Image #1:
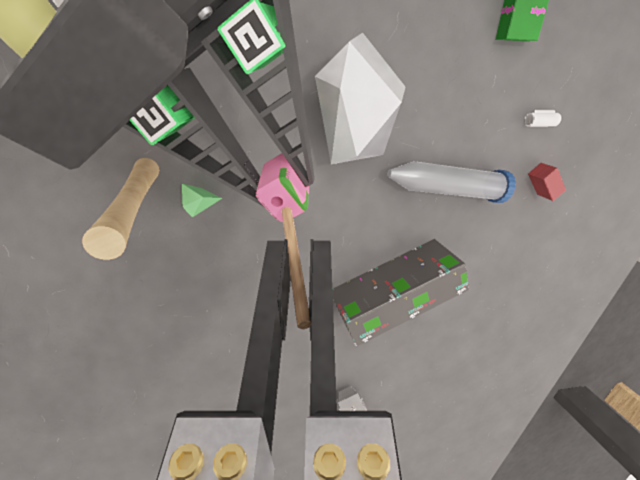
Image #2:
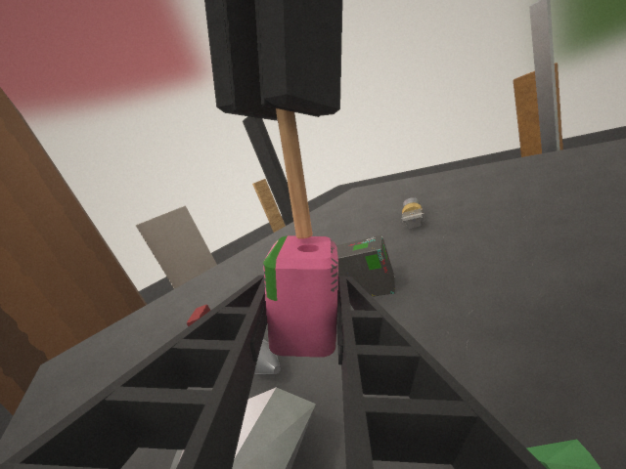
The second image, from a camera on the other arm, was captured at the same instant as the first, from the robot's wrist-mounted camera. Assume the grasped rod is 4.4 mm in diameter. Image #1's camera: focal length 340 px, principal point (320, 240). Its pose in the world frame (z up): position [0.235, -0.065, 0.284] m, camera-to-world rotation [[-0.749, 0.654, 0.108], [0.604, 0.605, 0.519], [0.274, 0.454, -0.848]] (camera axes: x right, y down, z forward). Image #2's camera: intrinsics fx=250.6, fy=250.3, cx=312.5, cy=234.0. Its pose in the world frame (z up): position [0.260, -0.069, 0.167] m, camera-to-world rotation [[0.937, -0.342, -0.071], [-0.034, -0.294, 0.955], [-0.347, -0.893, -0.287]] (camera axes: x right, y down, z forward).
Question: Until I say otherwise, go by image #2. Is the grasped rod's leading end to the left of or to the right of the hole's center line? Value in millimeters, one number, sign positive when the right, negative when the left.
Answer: -0.9

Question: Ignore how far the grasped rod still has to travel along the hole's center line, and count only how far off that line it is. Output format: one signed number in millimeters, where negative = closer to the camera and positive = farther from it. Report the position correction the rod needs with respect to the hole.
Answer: -5.4

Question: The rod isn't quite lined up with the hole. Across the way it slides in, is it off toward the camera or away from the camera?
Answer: away

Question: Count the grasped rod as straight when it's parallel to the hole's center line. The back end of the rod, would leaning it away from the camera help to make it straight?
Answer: No

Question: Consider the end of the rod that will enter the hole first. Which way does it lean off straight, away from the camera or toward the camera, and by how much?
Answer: Toward the camera, 5°
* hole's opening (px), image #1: (277, 201)
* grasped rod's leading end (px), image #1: (286, 210)
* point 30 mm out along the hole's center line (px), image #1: (269, 247)
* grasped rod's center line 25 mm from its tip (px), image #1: (292, 247)
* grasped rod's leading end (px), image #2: (304, 237)
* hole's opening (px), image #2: (308, 248)
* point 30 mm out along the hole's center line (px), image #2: (307, 116)
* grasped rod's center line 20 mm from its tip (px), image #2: (292, 160)
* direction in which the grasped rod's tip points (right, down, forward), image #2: [0.14, 0.97, 0.21]
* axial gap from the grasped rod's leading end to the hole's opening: 1.2 mm
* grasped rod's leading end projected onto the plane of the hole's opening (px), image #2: (304, 241)
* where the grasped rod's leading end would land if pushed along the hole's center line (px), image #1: (286, 208)
